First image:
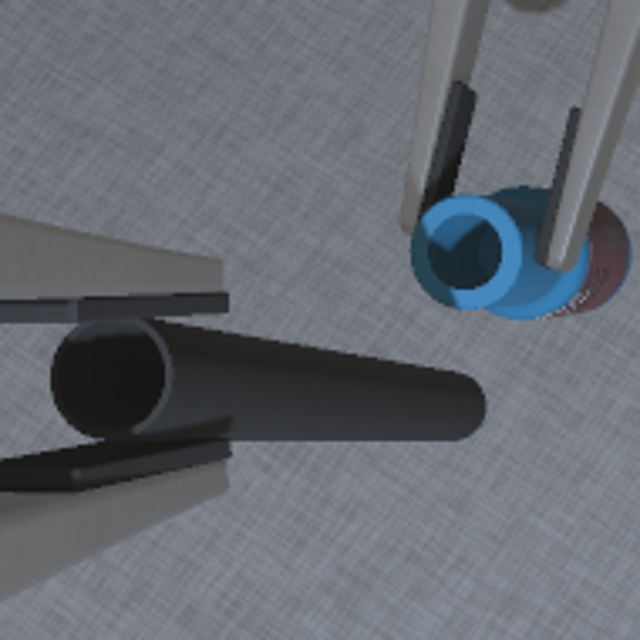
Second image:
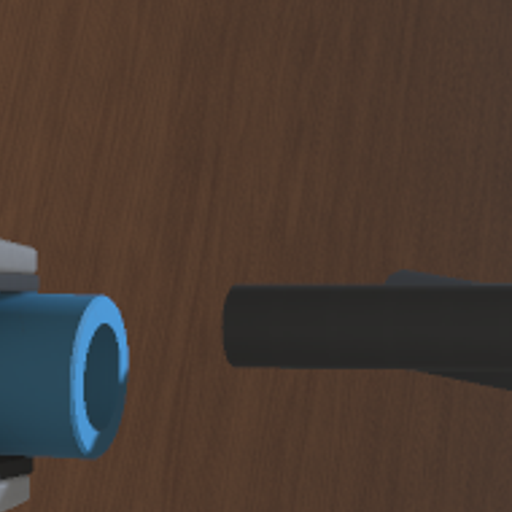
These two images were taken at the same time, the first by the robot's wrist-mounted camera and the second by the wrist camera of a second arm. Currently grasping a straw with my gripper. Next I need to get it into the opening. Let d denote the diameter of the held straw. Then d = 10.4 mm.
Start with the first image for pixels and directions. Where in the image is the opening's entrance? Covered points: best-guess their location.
(465, 251)

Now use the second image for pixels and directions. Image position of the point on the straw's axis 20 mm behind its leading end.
(393, 326)

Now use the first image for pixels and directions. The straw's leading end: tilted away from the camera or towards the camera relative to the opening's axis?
Away

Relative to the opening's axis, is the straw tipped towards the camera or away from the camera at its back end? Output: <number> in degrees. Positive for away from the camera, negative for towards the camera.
-4

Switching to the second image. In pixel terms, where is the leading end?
(236, 326)

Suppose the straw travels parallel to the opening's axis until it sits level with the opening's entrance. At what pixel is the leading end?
(165, 323)

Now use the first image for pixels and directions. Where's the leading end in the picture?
(452, 406)

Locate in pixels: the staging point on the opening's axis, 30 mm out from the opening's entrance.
(407, 250)

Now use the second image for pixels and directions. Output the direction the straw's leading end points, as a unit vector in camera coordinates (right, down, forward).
[-0.97, 0.00, 0.23]

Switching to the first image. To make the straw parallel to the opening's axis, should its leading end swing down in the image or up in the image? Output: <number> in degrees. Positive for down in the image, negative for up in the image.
-5

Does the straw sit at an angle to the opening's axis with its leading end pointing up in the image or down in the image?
Down

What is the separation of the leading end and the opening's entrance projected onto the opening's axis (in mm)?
9.1

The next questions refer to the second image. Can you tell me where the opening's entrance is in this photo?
(102, 377)

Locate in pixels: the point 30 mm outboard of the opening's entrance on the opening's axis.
(373, 389)

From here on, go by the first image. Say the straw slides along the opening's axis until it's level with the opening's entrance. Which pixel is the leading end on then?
(468, 402)

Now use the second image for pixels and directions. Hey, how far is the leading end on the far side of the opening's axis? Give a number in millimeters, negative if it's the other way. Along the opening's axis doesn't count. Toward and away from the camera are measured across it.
+22.1

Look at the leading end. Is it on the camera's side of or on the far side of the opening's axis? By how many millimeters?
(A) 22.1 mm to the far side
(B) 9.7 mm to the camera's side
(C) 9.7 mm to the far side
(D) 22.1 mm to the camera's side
A
